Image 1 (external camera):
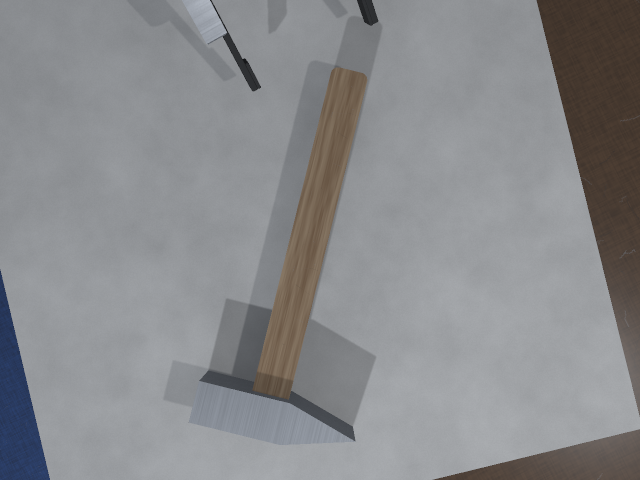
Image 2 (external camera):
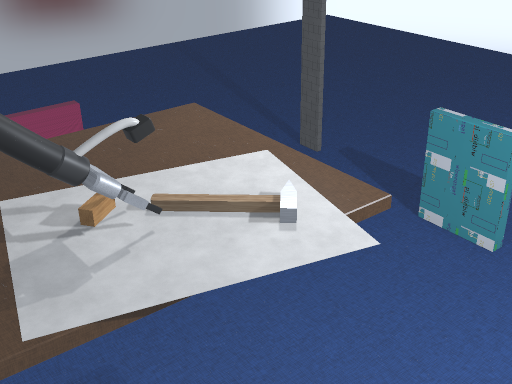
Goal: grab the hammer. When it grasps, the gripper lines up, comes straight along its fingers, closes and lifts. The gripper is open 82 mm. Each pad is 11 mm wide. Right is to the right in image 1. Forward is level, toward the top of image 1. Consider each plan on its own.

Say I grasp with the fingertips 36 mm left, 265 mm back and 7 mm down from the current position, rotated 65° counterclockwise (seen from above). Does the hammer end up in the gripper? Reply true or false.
false

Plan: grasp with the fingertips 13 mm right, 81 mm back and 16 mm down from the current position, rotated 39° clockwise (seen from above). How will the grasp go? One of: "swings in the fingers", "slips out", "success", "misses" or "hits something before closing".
swings in the fingers

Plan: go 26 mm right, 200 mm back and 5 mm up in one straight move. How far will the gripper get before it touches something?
All the way

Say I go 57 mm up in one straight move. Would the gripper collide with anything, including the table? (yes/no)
no

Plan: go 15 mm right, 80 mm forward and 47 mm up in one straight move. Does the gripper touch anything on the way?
No.
